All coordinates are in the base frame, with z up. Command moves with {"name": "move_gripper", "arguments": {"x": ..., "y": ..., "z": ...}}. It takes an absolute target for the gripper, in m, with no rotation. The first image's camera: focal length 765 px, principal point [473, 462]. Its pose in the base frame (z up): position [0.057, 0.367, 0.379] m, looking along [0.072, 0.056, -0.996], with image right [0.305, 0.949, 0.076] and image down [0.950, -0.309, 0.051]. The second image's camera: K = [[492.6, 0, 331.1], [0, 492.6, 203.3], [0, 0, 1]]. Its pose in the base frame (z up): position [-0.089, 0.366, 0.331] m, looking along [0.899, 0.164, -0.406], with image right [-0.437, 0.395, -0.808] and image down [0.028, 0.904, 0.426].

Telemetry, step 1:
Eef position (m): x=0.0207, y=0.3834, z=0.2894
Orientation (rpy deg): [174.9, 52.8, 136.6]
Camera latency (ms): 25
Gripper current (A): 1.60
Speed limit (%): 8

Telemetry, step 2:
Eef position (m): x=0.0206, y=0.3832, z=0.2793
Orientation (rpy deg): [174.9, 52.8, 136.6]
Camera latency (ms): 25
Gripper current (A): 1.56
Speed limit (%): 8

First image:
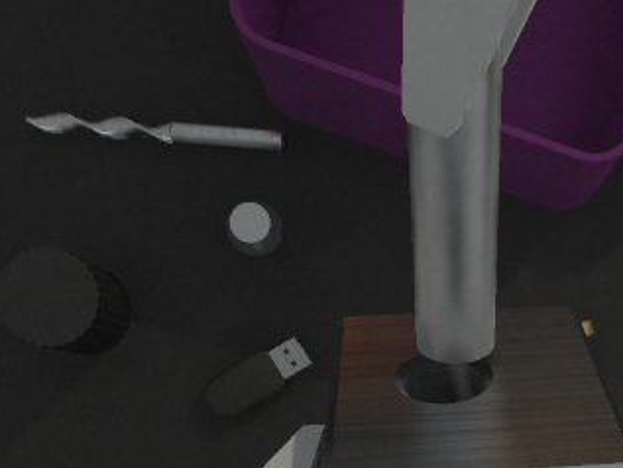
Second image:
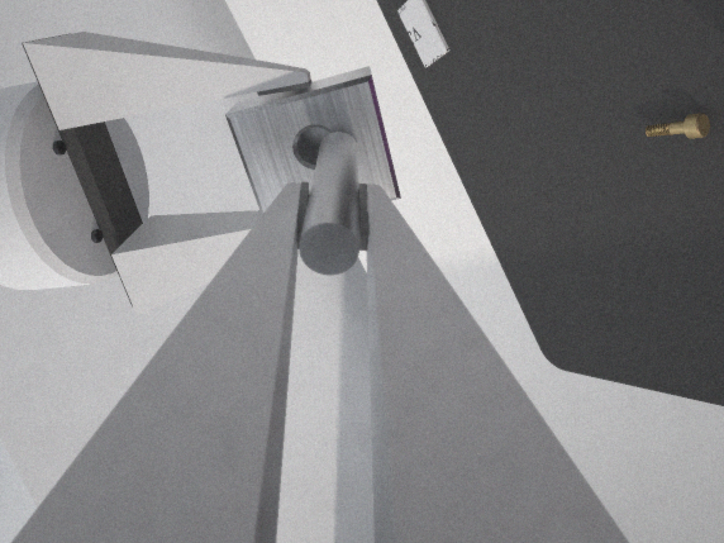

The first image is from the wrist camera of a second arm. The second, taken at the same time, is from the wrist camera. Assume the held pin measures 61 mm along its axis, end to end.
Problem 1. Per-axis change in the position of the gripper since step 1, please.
x=-0.0001, y=-0.0002, z=-0.0101
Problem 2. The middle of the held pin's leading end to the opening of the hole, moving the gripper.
{"name": "move_gripper", "arguments": {"x": 0.0251, "y": 0.3797, "z": 0.2840}}
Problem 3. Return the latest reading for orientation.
[174.9, 52.8, 136.6]
